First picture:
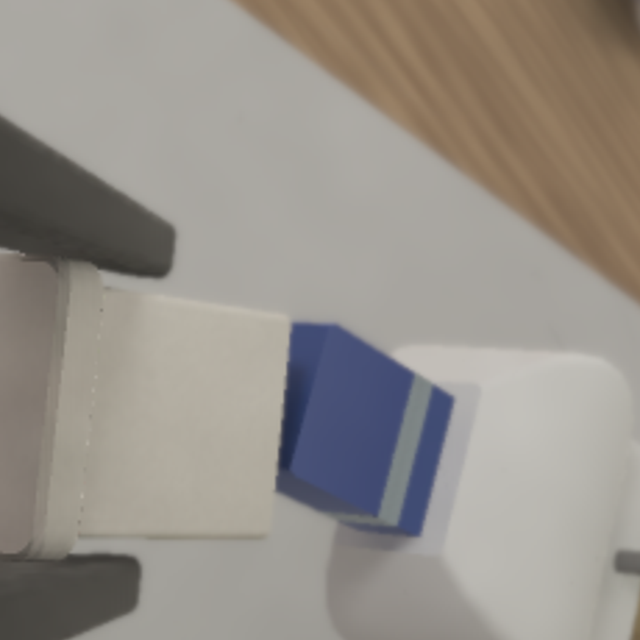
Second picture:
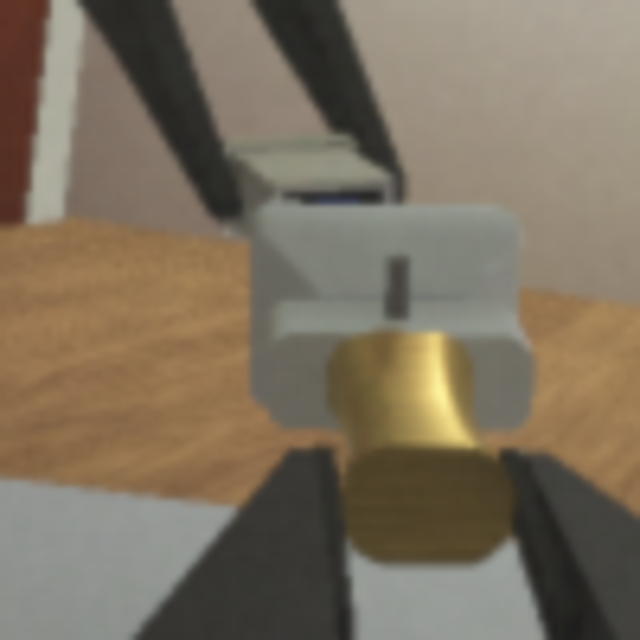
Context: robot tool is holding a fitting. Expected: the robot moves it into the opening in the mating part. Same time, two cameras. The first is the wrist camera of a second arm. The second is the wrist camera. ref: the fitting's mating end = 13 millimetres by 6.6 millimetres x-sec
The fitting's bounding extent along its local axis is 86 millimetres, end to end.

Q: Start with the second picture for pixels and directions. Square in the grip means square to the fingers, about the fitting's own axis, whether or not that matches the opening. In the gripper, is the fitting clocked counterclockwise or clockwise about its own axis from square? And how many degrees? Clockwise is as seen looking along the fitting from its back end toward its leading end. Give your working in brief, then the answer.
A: Across its leading end, its midline runs from [318, 225] to [412, 227]
Square in the fingers, that would run from [318, 225] to [412, 227]
So it's rolled about 0°
Answer: 0 degrees

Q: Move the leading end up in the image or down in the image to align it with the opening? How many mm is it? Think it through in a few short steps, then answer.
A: Leading end at [365, 226], opening at [334, 219]
Gap along the axis ≈ 5.0 mm
Pushed straight in, it lands at [353, 217]
Its miss has a component of 0.8 px up in the image
Scale that way ≈ 7.31 px/mm
Offset = 0.8 / 7.31 = 0.1 mm
Answer: 0.1 mm down

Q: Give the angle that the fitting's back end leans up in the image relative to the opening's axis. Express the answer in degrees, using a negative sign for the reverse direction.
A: -2

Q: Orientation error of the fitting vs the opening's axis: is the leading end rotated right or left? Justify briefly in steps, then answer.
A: Leading end at [365, 226]
50 mm back along its center line: [394, 358]
If it were straight, that would be at [519, 336]
The difference has a component of 118.3 px left
At about 8.92 px/mm, that's 118.3 / 8.92 = 13.3 mm
Its back end leans asin(13.3 / 50) = 15° that way, so its leading end points right
Answer: right
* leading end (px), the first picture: [278, 393]
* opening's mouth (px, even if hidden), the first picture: [230, 423]
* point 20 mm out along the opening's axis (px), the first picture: [391, 435]
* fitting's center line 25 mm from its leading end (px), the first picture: [442, 483]
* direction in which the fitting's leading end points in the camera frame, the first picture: [-0.37, -0.36, -0.86]
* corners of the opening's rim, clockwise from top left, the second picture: [287, 197], [381, 192], [380, 241], [286, 248]
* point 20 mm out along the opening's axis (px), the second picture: [384, 256]
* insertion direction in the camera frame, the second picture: [-0.27, -0.11, 0.96]
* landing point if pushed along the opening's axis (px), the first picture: [234, 389]

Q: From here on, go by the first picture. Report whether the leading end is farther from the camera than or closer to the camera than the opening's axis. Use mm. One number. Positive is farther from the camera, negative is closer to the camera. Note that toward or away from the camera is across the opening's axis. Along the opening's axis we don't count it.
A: -0.1

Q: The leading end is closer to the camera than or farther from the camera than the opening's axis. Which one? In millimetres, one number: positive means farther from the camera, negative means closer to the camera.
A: -0.1
